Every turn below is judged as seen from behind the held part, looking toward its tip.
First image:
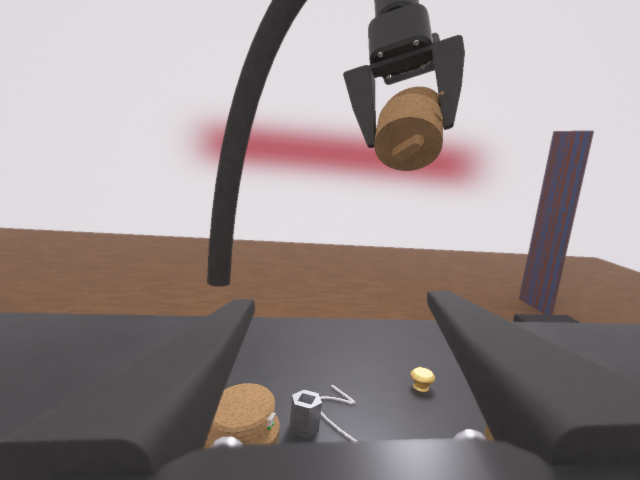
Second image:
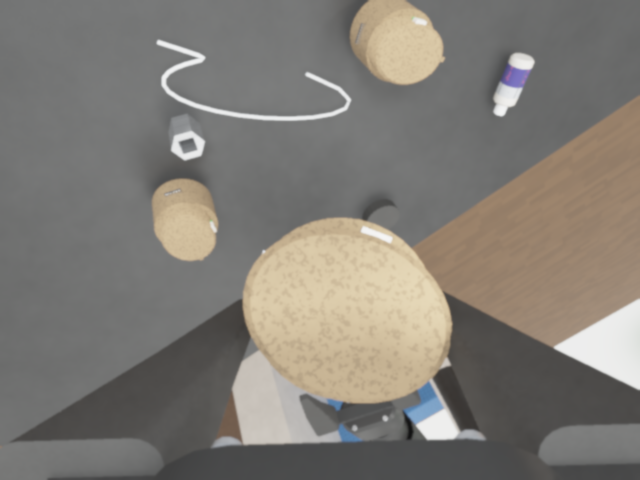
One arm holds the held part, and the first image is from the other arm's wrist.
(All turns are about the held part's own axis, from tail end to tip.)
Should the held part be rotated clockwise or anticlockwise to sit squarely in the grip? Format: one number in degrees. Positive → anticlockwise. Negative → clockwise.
23

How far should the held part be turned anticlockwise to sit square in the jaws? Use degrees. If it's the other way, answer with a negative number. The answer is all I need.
23
